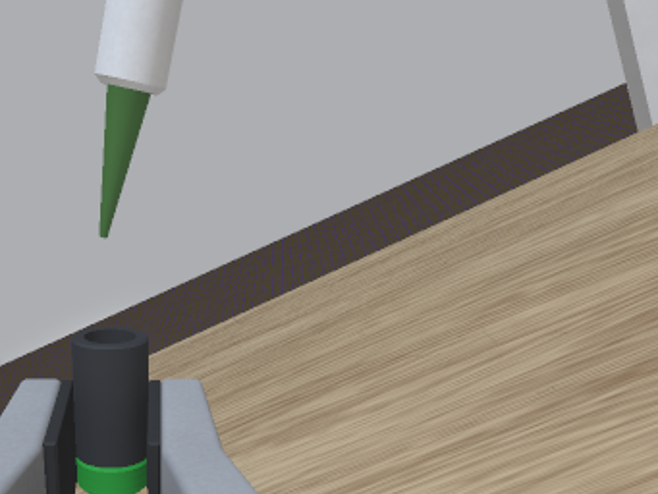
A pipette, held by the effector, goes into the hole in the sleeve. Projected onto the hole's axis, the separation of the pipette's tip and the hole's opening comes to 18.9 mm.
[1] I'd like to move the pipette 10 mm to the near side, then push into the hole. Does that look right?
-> No. That move goes the wrong way. Swing the pipette's rear end 12° left, pivoting on its tip. Shift the pipette 10 mm to the far side. Then push it straight in.
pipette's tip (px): (103, 237)
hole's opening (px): (109, 336)
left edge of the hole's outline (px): (83, 336)
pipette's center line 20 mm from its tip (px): (127, 101)
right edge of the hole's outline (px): (136, 335)
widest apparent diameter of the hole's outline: 52 px
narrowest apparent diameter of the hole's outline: 14 px
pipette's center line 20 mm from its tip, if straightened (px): (99, 98)
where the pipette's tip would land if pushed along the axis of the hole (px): (106, 352)
